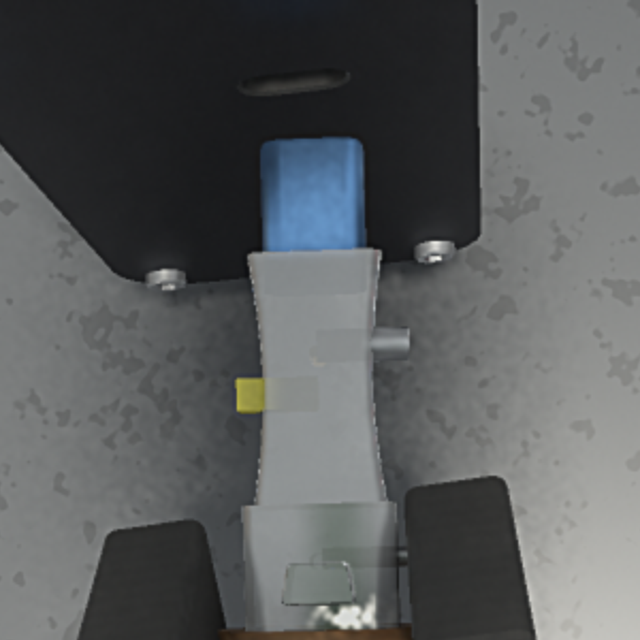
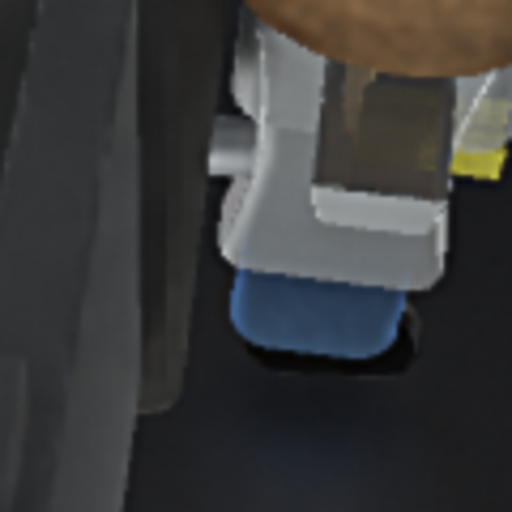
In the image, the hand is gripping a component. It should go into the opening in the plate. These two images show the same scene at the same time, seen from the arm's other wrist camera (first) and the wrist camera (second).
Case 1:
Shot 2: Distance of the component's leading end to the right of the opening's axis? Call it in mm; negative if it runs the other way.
-1.1

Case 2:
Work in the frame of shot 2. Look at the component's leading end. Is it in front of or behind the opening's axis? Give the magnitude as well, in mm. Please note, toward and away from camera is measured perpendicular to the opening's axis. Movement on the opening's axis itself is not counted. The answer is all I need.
in front, 1.8 mm

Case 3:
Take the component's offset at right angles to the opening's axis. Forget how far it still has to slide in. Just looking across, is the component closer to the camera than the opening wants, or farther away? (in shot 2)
closer

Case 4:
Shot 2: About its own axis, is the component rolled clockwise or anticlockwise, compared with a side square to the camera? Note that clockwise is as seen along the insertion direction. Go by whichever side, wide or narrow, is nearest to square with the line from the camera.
anticlockwise

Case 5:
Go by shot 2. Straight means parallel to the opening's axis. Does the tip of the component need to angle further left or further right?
Further right

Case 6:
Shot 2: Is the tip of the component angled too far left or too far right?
Too far left

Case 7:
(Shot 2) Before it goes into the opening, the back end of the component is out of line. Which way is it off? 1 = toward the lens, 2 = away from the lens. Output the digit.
2
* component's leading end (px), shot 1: (311, 144)
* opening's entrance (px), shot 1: (293, 82)
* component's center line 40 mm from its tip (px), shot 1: (324, 627)
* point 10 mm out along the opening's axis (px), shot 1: (303, 198)
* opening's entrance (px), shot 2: (332, 332)
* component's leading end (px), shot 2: (313, 319)
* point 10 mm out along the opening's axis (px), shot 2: (341, 258)
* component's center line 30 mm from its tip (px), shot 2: (384, 18)
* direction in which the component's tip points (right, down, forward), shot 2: [-0.13, 0.56, 0.82]
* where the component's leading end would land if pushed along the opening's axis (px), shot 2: (309, 363)
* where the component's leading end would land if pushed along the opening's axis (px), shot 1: (305, 73)
